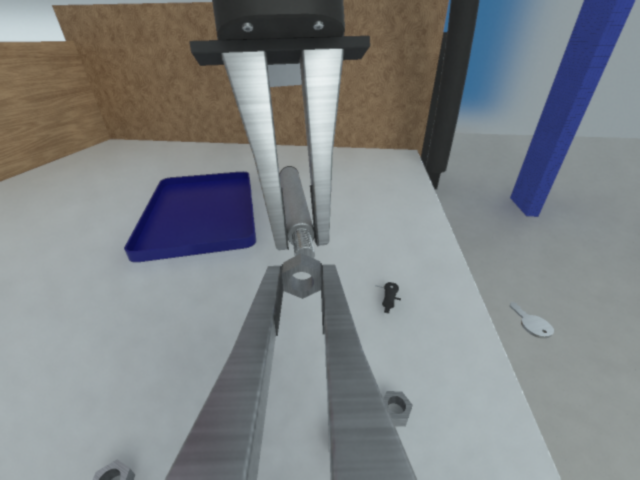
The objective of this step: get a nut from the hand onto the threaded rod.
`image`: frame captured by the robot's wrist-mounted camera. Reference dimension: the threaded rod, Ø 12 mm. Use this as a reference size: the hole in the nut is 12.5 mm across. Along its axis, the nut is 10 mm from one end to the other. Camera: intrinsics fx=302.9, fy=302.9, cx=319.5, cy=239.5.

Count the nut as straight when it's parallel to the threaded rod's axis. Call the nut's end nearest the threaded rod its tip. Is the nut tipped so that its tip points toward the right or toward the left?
Its tip points toward the right.
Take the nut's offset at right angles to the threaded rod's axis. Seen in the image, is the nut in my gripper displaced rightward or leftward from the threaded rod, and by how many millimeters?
Leftward, 3.0 mm
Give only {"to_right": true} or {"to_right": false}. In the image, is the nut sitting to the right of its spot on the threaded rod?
{"to_right": false}
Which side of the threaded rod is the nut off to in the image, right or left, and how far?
Left, 3.0 mm
